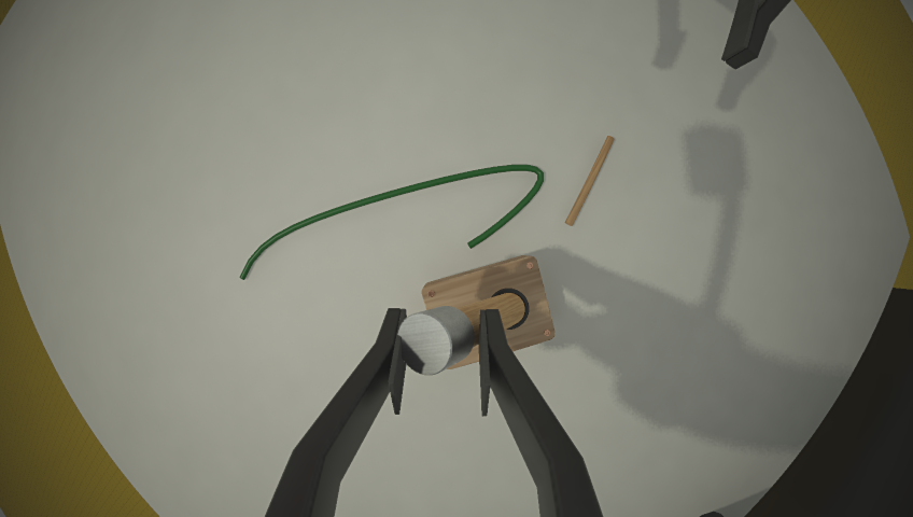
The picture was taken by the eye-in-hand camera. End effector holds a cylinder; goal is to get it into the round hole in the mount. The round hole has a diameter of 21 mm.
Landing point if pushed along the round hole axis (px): [508, 307]
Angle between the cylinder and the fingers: 40 degrees

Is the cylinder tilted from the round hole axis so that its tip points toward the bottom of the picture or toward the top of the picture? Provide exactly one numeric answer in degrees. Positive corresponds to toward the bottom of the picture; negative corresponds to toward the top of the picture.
0
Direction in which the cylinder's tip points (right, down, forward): [0.46, -0.02, 0.89]
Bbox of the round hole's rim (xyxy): [491, 292, 525, 326]
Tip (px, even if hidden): [510, 308]
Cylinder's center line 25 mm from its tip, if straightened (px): [517, 315]
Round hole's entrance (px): [508, 309]
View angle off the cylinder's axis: 21 degrees
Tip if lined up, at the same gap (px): [510, 310]
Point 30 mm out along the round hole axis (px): [518, 318]

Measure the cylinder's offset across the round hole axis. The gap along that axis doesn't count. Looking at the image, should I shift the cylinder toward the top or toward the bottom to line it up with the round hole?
Shift it toward the bottom of the image.

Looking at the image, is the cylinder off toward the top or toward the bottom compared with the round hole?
It's off toward the top of the image.
